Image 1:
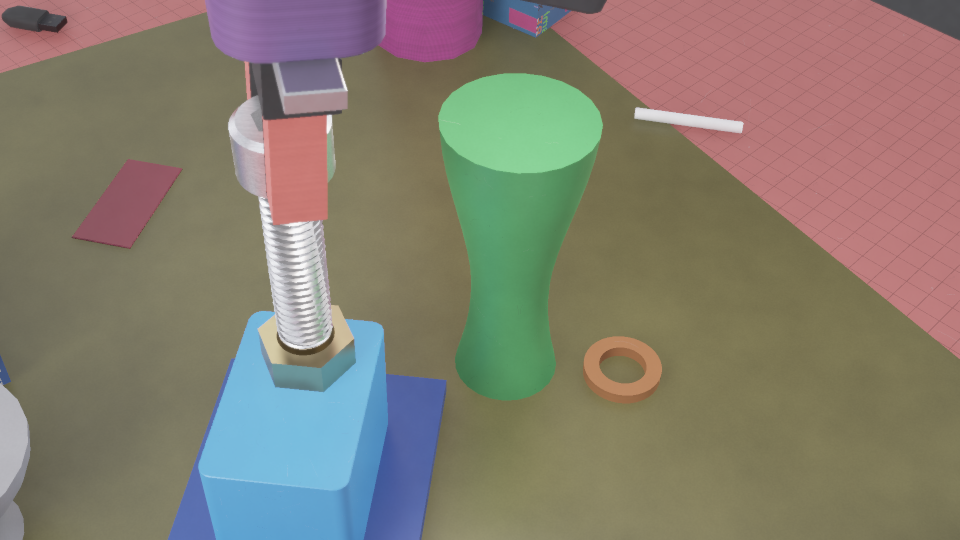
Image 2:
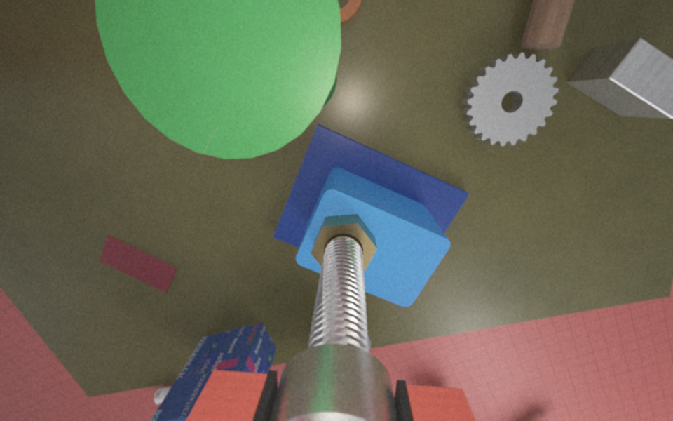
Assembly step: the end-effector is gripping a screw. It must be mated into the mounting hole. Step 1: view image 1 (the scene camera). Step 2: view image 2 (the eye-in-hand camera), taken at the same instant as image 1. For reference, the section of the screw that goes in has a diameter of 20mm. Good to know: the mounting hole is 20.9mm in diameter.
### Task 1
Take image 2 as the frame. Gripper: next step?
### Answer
It's lined up and straight, so slide it straight in.
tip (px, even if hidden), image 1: (305, 330)
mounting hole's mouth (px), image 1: (305, 333)
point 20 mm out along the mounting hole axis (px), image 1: (301, 294)
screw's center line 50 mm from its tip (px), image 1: (293, 227)
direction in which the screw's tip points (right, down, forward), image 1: [-0.03, 0.71, 0.70]
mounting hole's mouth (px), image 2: (343, 251)
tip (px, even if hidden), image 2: (343, 252)
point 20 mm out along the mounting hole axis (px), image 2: (342, 272)
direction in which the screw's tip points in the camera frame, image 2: [0.05, -0.36, 0.93]
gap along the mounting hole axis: 1.7 mm
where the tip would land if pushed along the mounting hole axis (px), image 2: (343, 251)
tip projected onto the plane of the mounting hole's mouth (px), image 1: (305, 333)
